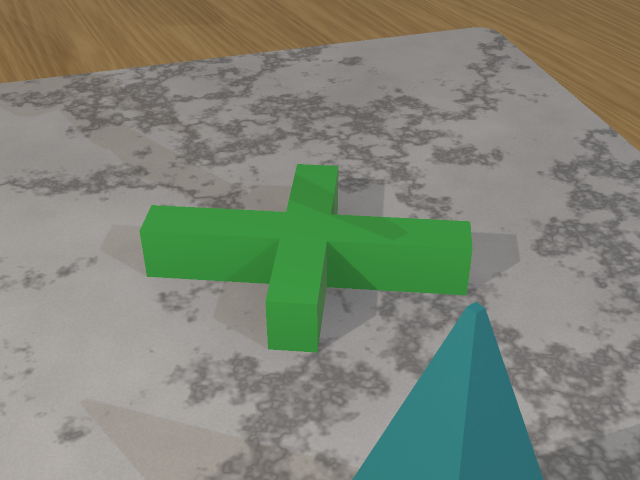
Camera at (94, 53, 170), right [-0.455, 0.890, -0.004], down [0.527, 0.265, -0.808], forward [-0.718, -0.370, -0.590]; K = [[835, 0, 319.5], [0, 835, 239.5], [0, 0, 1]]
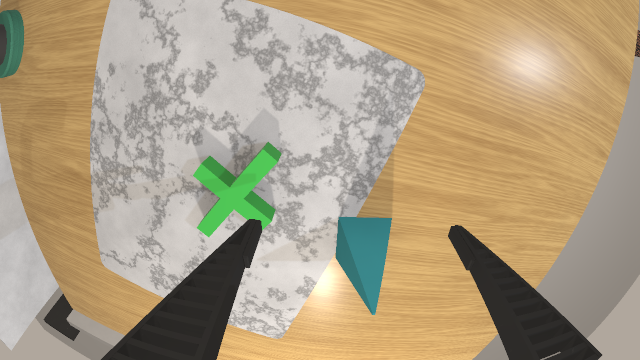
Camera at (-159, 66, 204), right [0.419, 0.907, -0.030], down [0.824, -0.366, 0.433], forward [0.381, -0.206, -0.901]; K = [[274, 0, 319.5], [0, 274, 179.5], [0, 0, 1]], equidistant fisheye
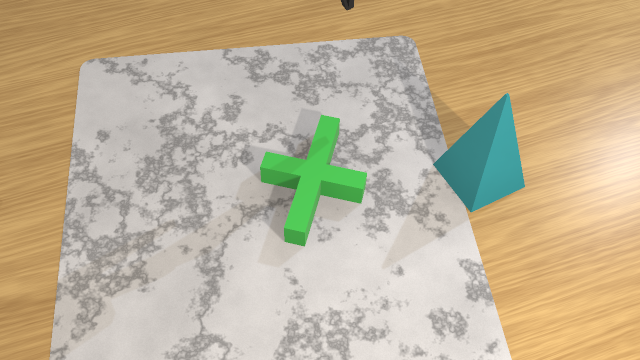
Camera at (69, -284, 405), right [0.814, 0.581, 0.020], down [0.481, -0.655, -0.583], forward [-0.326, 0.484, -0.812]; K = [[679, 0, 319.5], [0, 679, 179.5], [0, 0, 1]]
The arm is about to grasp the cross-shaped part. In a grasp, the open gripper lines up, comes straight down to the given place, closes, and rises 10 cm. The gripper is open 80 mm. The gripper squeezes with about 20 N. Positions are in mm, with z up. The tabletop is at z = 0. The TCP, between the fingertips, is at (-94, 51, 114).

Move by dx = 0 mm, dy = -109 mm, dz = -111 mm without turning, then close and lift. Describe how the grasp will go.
It's held firmly, and lifts cleanly.
